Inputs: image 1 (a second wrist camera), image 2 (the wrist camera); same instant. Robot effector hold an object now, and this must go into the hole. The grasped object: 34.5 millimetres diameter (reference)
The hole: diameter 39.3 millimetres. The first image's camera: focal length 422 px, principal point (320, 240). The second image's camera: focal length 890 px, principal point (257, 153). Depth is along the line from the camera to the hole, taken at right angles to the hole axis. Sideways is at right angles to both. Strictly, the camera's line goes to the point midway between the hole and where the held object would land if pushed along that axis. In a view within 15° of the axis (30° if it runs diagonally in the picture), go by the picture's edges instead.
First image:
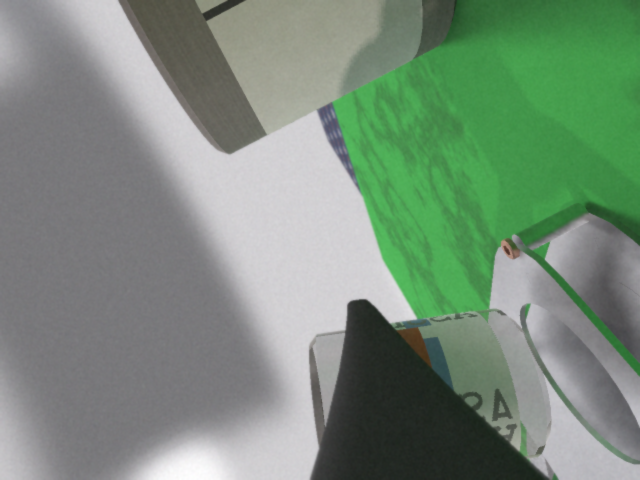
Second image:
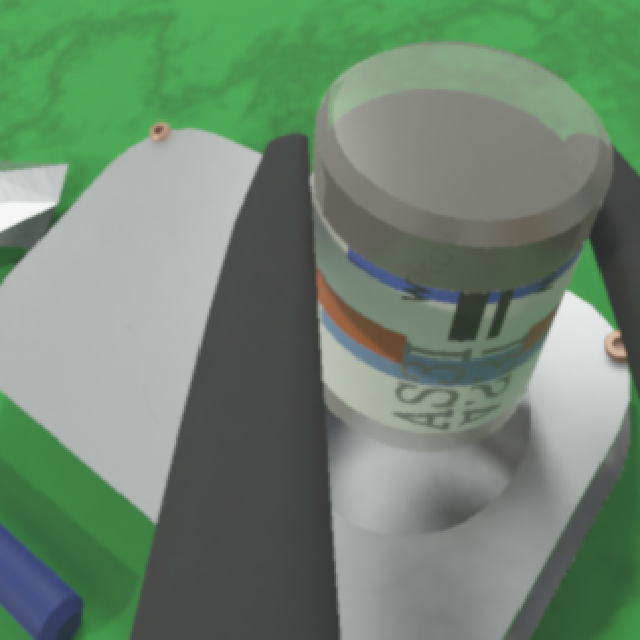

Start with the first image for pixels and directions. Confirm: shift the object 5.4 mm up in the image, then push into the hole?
No. That move goes the wrong way. Tilt the object's rear end 16° down in the image and 9° away from the camera, pivoting on its leading end. Shift the object 5.4 mm down in the image. Then guide it straight in.

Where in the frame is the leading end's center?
(517, 377)

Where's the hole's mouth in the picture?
(573, 378)

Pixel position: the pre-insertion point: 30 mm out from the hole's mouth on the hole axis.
(459, 434)

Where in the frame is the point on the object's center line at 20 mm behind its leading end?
(435, 389)

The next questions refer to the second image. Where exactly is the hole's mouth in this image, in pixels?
(405, 409)

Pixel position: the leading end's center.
(412, 353)

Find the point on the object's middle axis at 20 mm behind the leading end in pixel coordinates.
(430, 274)

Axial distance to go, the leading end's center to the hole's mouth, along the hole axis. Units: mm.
11.0 mm

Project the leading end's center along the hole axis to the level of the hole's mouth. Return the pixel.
(424, 383)

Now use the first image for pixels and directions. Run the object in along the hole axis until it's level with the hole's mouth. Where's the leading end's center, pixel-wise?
(557, 357)

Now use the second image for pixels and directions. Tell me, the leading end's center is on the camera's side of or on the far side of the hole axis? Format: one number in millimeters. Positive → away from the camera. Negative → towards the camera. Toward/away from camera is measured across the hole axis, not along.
2.8

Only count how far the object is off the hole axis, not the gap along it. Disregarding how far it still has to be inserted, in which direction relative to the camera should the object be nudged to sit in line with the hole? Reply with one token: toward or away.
toward
